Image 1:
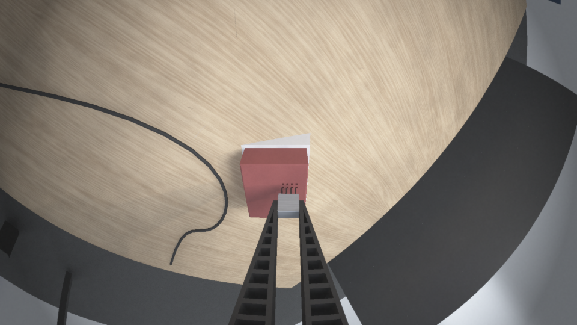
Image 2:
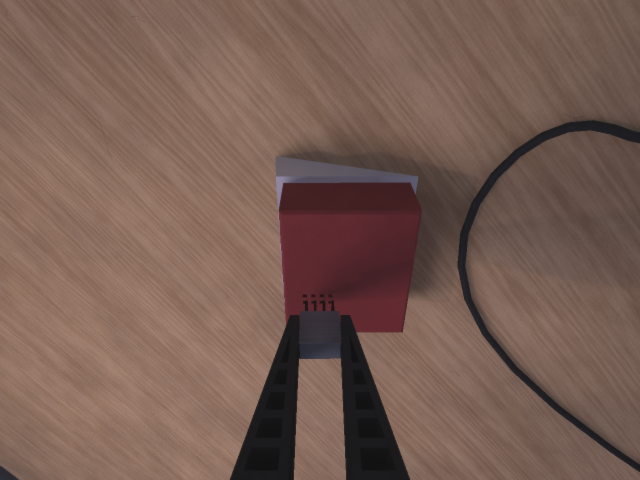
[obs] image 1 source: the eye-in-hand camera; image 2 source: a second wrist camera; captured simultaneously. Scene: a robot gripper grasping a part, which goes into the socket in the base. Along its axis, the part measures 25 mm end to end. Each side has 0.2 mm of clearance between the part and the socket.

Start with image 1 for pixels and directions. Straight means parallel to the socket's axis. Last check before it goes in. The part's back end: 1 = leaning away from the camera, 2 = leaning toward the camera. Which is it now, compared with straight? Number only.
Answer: 1
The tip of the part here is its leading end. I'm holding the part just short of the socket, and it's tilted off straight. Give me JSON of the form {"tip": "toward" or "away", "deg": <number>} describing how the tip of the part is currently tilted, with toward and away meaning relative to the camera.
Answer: {"tip": "toward", "deg": 2.7}
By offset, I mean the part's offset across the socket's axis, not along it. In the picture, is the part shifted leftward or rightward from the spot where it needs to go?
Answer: It's shifted leftward.
